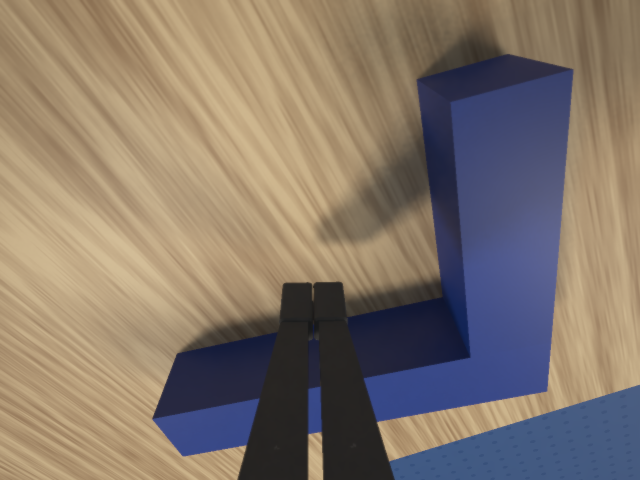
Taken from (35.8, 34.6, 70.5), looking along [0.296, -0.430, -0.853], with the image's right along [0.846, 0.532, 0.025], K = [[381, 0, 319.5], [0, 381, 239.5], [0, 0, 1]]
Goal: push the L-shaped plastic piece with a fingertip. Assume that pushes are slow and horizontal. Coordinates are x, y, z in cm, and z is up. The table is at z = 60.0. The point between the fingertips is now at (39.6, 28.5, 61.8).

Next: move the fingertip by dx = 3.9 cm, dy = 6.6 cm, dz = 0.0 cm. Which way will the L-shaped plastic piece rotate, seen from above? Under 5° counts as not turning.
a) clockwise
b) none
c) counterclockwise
a

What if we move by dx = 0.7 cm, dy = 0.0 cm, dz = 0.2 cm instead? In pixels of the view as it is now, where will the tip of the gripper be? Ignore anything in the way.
(333, 307)

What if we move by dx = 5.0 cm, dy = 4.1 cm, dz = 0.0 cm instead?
(537, 266)
